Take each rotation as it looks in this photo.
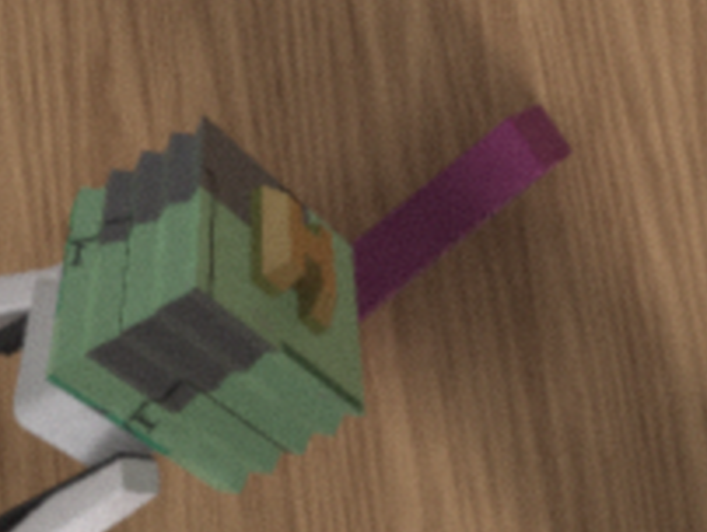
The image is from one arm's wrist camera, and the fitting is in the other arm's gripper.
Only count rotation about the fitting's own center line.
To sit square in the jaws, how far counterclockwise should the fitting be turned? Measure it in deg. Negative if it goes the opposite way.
19

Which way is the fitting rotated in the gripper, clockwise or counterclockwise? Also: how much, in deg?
clockwise, 19°
